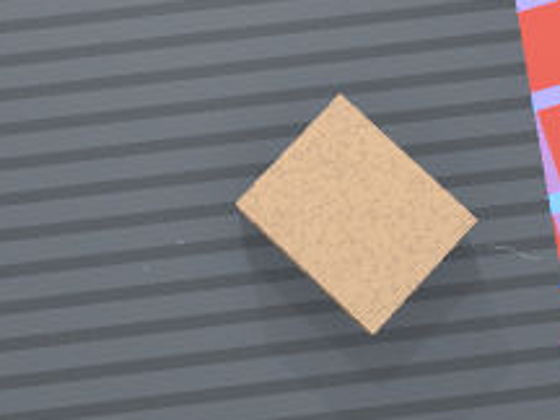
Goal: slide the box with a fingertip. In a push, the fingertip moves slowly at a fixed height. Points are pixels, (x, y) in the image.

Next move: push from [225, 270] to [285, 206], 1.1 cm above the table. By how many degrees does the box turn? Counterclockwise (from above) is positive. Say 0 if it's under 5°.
-18
